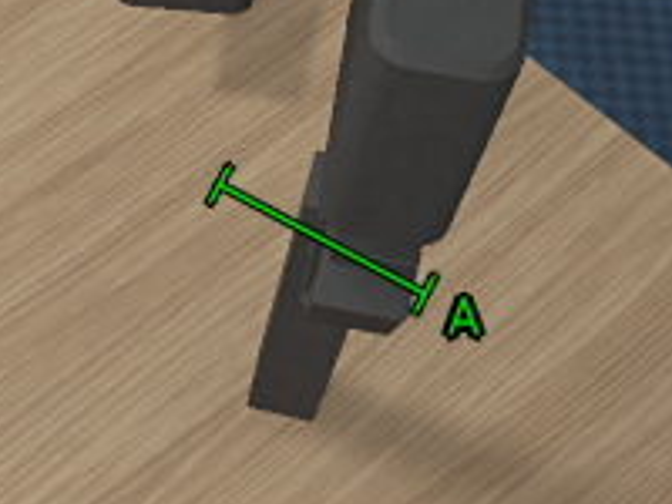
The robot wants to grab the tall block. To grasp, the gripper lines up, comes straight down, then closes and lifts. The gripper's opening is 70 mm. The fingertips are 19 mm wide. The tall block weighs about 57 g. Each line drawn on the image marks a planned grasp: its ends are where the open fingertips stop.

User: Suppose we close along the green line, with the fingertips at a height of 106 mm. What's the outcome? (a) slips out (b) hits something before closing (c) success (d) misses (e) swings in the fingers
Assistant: c
